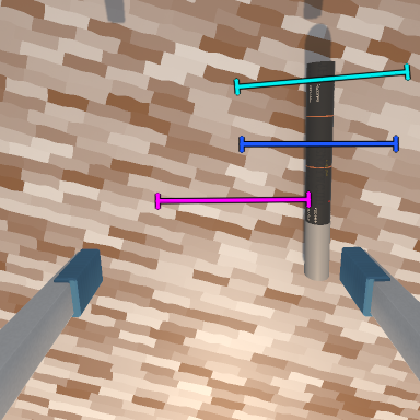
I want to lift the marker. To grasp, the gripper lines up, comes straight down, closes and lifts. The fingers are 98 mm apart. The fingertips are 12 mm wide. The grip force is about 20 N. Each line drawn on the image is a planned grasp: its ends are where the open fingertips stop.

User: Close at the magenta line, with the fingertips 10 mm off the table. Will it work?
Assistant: No
